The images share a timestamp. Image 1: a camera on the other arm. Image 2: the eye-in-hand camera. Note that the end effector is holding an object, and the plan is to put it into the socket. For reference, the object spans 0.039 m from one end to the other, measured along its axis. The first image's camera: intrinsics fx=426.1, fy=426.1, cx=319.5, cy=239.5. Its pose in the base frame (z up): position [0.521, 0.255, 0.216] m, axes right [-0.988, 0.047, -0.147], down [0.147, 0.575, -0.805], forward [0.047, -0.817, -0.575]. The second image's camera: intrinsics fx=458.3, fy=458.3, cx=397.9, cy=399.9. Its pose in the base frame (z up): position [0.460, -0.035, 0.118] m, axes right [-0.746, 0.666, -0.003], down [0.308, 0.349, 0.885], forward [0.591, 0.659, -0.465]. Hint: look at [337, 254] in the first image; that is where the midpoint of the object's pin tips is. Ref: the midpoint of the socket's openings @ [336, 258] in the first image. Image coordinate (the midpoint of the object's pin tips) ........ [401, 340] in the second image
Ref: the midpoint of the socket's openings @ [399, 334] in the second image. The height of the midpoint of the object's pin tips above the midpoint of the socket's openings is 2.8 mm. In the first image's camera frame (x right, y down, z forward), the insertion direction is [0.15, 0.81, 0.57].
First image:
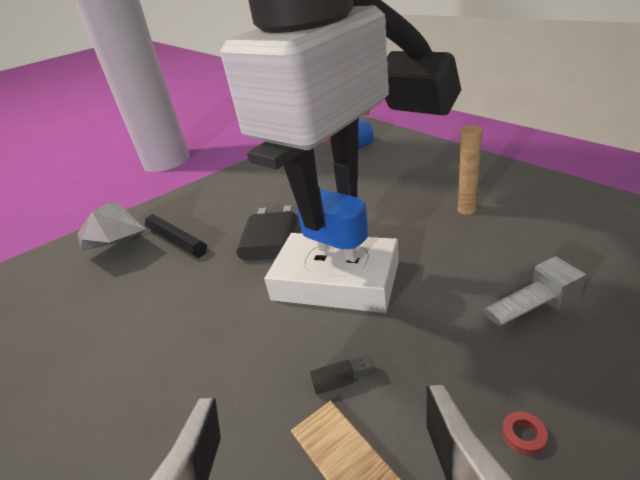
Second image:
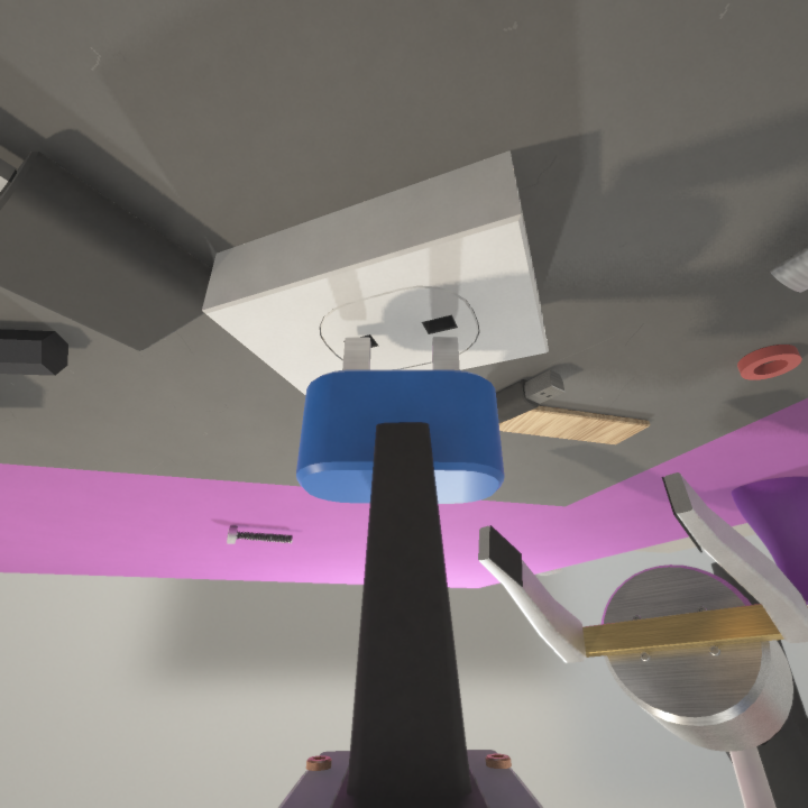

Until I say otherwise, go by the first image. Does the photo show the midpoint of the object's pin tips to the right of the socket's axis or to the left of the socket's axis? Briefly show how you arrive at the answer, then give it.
Leading end at [337, 254], socket at [336, 258]
Gap along the axis ≈ 2.8 mm
Pushed straight in, it lands at [338, 258]
Its miss has a component of 1.9 px right
Scale that way ≈ 1.55 px/mm
Offset = 1.9 / 1.55 = 1.2 mm
=> right
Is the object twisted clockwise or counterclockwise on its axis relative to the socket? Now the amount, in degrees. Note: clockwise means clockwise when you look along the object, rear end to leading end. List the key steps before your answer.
Across its leading end, its midline runs from [320, 248] to [355, 261]
Matched to the socket, that would run from [316, 253] to [359, 256]
So it's rolled about 21° clockwise
=> 21° clockwise
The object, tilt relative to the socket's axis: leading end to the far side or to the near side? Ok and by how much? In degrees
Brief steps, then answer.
If it were straight, the object would be seen about 53° from end-on
It's seen about 54° from end-on
Its rear end leans 54 - 53 = 1° to the far side, so its leading end points to the near side
=> 1° to the near side
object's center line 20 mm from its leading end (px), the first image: [333, 228]
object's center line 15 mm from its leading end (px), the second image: [400, 391]
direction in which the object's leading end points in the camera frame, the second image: [0.01, -0.88, 0.48]
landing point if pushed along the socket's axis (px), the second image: [401, 331]
